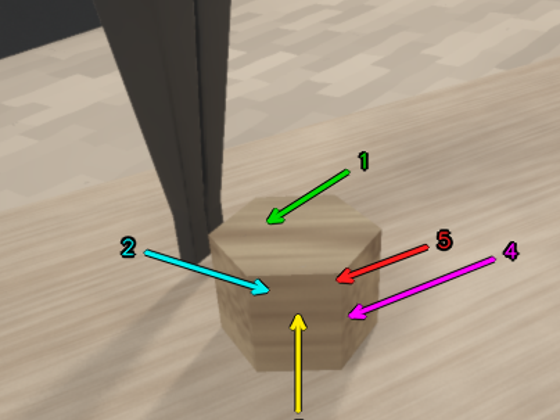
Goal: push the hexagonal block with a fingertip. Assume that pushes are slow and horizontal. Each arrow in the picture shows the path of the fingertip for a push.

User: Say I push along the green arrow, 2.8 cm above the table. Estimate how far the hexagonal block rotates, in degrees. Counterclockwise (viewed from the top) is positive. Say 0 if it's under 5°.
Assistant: 27

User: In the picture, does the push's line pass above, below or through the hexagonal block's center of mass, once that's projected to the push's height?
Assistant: Above it

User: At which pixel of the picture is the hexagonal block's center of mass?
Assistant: (296, 280)

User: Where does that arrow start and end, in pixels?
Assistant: From (347, 172) to (269, 221)
